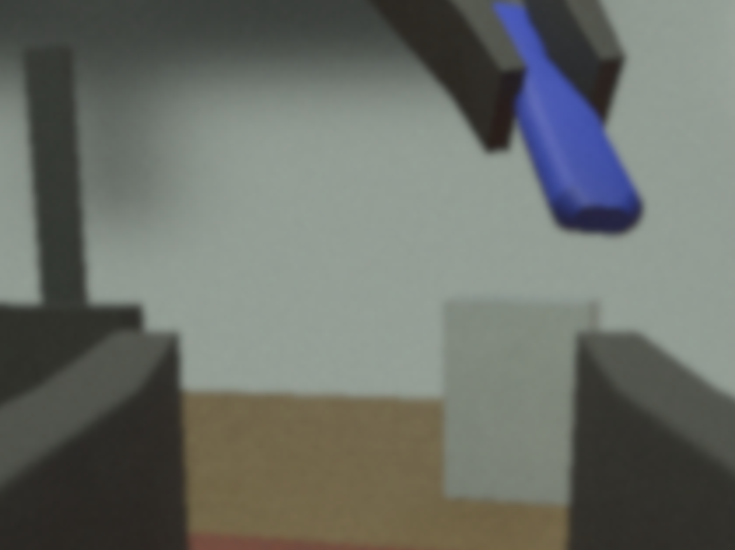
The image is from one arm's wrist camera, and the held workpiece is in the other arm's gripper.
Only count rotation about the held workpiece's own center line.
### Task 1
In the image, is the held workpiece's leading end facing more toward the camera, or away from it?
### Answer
toward
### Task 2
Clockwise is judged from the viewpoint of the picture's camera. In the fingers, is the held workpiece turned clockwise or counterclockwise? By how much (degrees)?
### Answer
clockwise, 7 deg
